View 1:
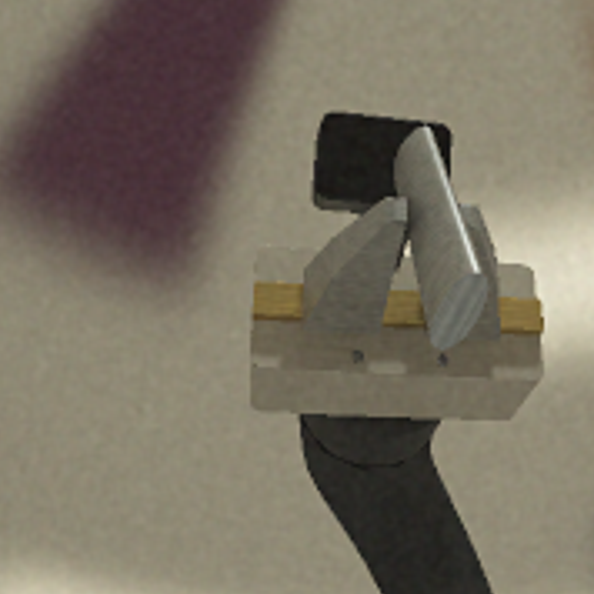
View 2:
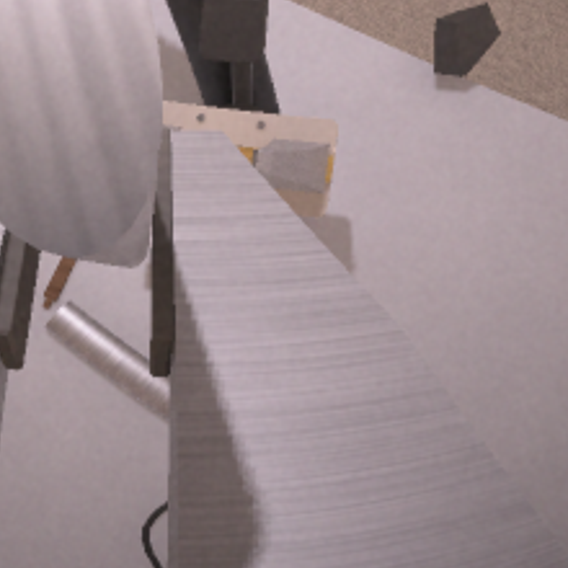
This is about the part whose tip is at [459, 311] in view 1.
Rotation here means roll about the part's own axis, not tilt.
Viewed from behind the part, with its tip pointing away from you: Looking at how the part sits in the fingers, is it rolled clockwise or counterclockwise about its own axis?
Counterclockwise
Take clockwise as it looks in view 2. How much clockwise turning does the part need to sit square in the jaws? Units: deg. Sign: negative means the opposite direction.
+17.7
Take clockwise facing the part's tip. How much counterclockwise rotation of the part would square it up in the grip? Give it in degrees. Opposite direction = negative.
+17.7
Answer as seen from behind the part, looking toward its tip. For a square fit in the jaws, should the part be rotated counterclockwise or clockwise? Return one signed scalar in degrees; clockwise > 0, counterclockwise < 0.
+17.7
